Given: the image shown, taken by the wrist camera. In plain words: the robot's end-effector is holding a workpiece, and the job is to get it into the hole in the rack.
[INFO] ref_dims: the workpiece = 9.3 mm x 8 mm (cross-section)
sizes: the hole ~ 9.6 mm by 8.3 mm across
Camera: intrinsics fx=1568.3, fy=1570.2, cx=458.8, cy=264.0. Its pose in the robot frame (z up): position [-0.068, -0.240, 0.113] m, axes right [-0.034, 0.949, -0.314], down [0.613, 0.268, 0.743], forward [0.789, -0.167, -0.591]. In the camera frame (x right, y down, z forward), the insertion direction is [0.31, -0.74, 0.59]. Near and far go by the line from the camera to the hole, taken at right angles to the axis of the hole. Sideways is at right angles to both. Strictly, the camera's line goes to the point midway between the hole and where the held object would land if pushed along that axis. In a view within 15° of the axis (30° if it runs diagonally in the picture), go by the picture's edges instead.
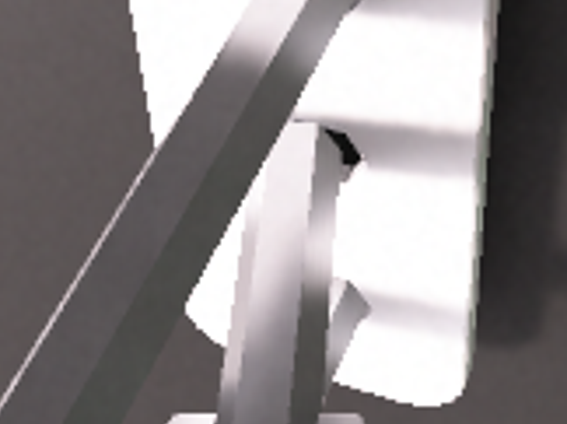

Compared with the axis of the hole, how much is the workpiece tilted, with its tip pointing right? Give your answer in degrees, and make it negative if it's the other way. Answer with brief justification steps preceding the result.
Tip at [298, 148]
30 mm back along its center line: [274, 366]
If it were straight, that would be at [177, 374]
The difference has a component of 81.3 px right
At about 10.93 px/mm, that's 81.3 / 10.93 = 7.4 mm
Its back end leans asin(7.4 / 30) = 14° that way, so its tip points left
Answer: -14

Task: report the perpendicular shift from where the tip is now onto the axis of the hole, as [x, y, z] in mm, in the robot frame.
[2.1, 2.1, 0.0]

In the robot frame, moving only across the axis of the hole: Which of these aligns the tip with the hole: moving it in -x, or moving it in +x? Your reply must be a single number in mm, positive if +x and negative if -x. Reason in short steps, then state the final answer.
Move right ≈ 2.7 mm, along [0.35, 0.94, 0.00]
Move away from the camera ≈ 1.2 mm, along [0.94, -0.35, 0.00]
x: 2.7 × 0.35 + 1.2 × 0.94 = 2.1 mm
Answer: 2.1

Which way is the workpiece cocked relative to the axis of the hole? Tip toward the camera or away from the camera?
Away

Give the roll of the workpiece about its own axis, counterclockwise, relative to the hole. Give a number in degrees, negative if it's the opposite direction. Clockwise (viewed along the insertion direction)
3

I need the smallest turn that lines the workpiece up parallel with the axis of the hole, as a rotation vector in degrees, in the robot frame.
[18, 7, 0]

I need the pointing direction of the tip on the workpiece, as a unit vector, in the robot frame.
[0.12, -0.31, -0.94]

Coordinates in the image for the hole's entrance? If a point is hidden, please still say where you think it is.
[322, 157]

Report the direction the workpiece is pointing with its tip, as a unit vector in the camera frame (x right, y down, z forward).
[0.00, -0.71, 0.70]

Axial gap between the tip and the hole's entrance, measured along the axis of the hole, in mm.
1.4 mm

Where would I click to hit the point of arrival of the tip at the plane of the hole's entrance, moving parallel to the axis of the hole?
[303, 139]
